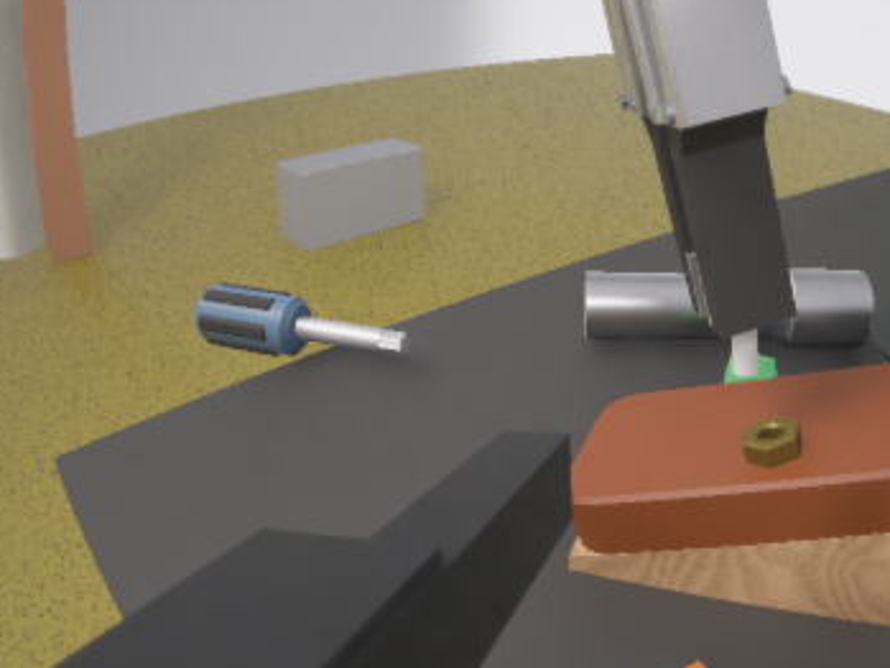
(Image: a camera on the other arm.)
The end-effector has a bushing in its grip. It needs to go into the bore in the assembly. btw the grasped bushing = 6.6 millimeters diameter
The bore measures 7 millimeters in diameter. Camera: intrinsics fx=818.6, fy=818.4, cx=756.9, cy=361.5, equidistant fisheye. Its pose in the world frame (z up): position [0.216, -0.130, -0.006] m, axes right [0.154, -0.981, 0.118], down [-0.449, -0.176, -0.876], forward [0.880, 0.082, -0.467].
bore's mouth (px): (770, 431)
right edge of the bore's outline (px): (783, 428)
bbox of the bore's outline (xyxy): [757, 424, 783, 439]
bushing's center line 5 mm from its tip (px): (745, 354)
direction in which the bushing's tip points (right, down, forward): [0.05, 0.95, 0.31]
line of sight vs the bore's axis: 59.7 degrees
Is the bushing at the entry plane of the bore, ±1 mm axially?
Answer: no
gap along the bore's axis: 14 mm
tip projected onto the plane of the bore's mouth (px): (757, 418)
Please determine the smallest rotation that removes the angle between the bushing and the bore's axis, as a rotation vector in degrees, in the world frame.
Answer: [-7, -9, 3]
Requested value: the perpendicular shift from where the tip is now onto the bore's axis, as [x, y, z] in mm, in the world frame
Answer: [-7.5, -4.5, 1.4]
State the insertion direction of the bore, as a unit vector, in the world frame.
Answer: [0.01, -0.31, -0.95]
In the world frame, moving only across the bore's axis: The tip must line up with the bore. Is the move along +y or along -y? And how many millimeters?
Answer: 4 mm -y
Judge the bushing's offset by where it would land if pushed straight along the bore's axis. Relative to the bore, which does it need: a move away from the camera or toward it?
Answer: toward
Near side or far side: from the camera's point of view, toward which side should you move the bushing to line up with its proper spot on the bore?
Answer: Near side
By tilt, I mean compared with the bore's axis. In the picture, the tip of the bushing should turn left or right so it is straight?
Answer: right
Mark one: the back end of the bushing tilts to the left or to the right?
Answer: right
